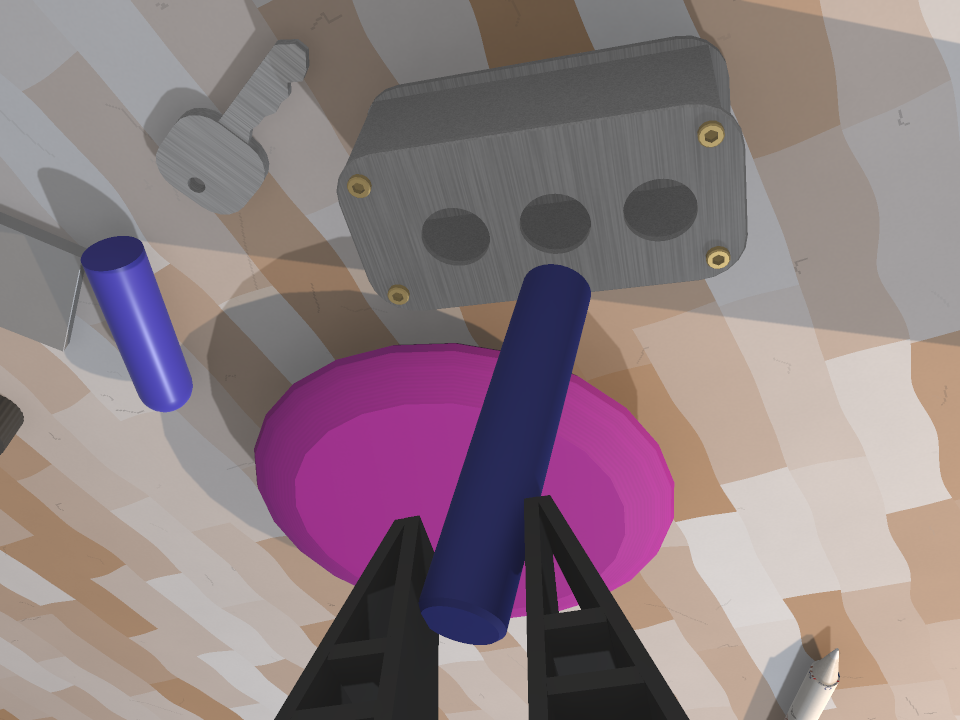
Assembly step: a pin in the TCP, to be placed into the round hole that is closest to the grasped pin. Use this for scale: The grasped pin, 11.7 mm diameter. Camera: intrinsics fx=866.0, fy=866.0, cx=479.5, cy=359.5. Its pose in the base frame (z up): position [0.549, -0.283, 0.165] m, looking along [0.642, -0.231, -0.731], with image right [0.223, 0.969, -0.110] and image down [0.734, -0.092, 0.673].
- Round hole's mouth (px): (555, 224)
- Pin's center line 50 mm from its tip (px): (483, 545)
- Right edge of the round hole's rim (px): (590, 226)
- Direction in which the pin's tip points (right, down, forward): [0.25, -0.74, 0.62]
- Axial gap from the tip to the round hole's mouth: 19 mm
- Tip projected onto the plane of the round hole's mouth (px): (562, 223)
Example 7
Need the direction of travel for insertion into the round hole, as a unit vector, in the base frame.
[0.00, 0.00, -1.00]
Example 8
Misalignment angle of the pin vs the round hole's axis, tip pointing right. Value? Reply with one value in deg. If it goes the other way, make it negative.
+8
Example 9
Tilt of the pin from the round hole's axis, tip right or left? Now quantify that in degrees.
Right, 8°
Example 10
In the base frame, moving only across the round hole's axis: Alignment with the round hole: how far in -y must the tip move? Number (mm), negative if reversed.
+1
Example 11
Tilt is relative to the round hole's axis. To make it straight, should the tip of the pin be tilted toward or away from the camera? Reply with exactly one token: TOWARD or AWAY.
AWAY
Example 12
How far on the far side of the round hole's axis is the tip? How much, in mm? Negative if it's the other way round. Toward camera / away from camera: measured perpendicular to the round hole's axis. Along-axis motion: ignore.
0
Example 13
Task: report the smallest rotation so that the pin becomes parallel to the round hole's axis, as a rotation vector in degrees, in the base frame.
[-10, -5, 0]
